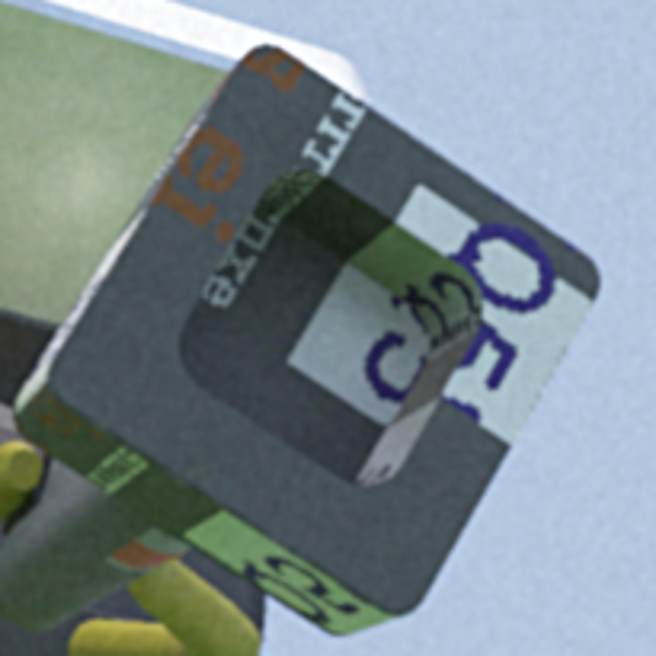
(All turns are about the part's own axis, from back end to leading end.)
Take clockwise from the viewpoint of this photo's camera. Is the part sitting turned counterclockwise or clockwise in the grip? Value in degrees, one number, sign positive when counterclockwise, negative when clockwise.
-16
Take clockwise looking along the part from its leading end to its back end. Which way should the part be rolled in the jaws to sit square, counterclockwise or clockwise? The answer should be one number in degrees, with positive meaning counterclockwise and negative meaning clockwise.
16
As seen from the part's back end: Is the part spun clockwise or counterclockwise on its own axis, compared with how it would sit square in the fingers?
counterclockwise
